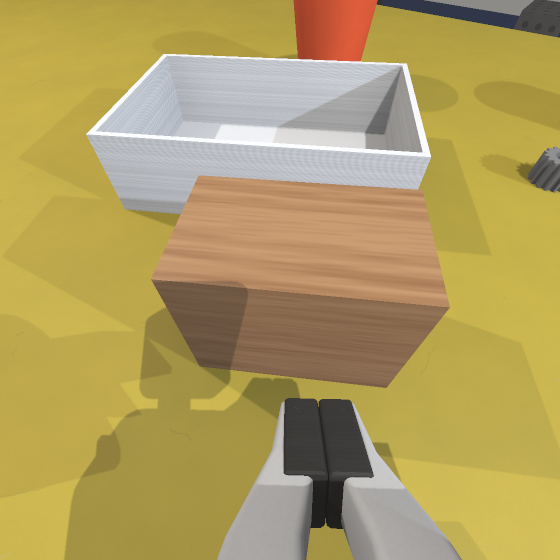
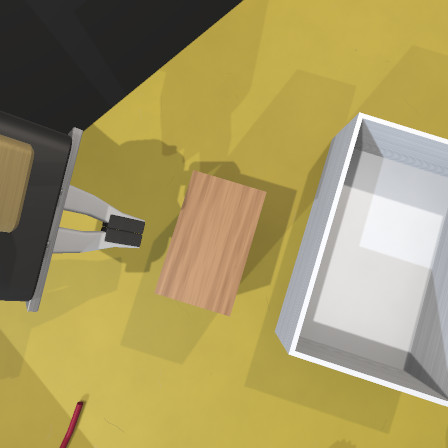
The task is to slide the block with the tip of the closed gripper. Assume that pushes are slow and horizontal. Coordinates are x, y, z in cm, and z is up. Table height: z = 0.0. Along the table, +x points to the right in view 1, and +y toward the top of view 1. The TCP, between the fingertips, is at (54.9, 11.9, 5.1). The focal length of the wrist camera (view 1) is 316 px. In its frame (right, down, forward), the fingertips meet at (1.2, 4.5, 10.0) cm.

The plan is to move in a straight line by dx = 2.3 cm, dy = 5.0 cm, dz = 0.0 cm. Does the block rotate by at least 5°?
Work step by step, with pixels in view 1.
The push goes from (317, 420) to (363, 290).
In view 1, it goes mostly up.
The center of mass is at (298, 288). Projected to the push's height, it's at (299, 270).
The push's line passes right of the center of mass.
Pushing up, right of the center of mass, turns it counterclockwise.
Answer: Yes.
